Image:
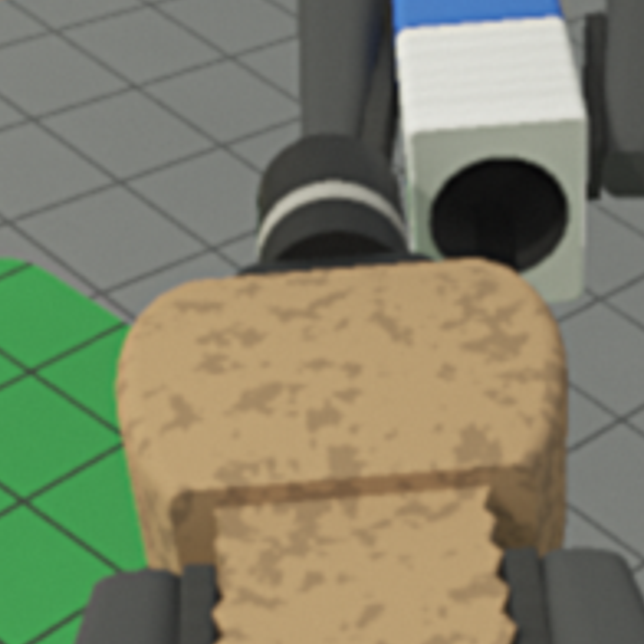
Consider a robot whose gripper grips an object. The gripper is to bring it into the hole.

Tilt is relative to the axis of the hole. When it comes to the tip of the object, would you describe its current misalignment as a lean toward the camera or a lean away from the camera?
Away
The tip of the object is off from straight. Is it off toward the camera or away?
away
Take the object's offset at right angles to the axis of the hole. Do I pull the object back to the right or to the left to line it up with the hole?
right
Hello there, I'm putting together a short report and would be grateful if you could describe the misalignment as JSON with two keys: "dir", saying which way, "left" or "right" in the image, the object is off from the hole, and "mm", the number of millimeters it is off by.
{"dir": "left", "mm": 16.8}
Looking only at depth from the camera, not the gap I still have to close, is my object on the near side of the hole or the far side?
It's on the near side.
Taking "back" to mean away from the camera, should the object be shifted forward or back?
back
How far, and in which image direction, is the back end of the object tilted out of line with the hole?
2° to the right
